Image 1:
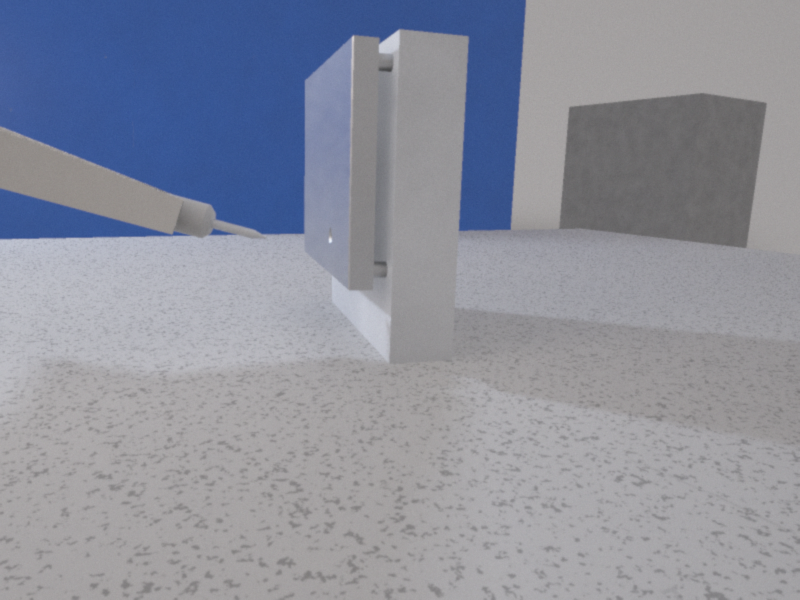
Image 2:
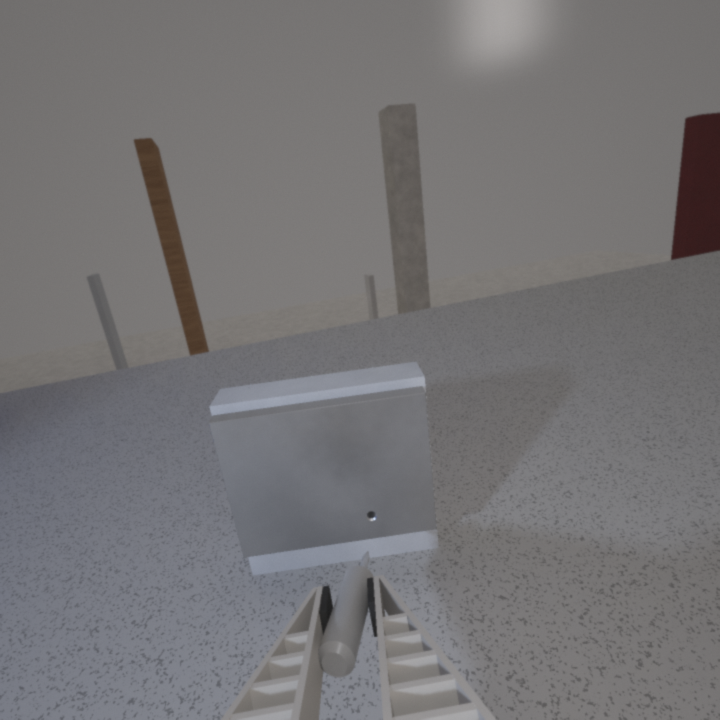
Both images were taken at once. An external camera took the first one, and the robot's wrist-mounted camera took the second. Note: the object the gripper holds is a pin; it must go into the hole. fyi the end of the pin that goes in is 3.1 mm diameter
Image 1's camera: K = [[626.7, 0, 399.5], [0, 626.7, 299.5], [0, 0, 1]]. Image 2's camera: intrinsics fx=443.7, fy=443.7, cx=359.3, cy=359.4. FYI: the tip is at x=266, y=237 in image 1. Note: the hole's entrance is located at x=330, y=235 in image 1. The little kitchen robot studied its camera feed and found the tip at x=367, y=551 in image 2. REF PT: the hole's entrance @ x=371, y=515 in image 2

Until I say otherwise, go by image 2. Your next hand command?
Swing the pin's tail end 12° right and 14° farther from the camera, pivoting on its tip. Move the pin 3.5 mm right and 1.2 mm closer to the camera. Then guide it straight in.
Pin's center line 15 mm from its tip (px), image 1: x=222, y=226
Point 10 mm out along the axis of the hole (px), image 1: x=301, y=235
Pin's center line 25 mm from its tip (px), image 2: x=357, y=587
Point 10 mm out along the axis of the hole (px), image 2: x=373, y=530
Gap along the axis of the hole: 21.1 mm
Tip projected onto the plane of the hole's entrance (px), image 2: x=364, y=519
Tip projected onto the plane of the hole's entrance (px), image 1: x=328, y=238
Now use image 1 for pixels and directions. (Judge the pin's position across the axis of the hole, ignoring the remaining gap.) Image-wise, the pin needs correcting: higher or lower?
Higher
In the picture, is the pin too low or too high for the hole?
It's too low in the picture.
